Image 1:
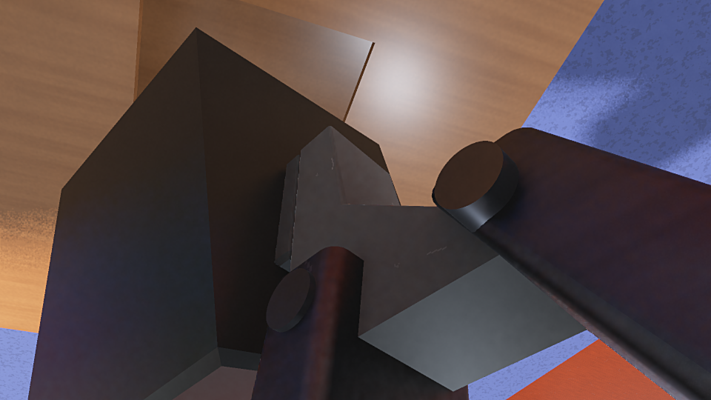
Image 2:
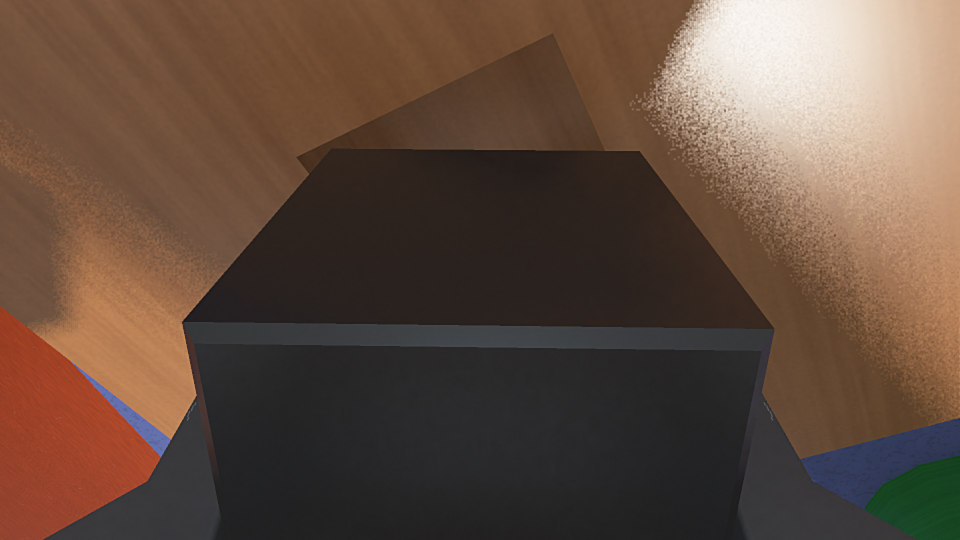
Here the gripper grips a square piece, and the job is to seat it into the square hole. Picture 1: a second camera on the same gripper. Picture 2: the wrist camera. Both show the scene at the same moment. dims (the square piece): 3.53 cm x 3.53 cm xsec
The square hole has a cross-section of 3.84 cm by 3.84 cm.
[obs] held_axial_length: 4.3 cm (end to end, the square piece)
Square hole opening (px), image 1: (243, 106)
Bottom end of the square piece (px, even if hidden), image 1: (228, 161)
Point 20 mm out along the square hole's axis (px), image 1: (226, 172)
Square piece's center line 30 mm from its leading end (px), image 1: (246, 333)
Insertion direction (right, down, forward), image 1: [-0.04, -0.66, 0.75]
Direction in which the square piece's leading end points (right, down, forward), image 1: [-0.23, -0.77, 0.60]
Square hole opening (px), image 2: (482, 208)
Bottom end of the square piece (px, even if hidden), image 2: (484, 285)
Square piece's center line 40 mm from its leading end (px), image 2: (476, 521)
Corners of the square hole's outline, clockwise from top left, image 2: (296, 157), (553, 33), (651, 254), (432, 334)
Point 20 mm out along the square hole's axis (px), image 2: (482, 300)
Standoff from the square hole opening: 0.0170 m
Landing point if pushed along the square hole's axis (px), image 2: (484, 209)
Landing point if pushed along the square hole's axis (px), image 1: (241, 106)

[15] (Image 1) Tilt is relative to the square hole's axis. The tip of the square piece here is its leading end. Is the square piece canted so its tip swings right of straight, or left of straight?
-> Left

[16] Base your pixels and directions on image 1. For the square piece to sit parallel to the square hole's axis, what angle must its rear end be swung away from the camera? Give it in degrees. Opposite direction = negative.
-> -6

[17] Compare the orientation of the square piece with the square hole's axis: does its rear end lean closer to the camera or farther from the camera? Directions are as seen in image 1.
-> Farther

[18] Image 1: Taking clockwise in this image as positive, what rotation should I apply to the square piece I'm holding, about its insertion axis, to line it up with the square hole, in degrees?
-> -27°

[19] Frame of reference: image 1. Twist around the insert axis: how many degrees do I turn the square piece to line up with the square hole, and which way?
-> 27°, counterclockwise

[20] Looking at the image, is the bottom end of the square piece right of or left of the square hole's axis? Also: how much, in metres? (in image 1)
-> Left, 0.0002 m
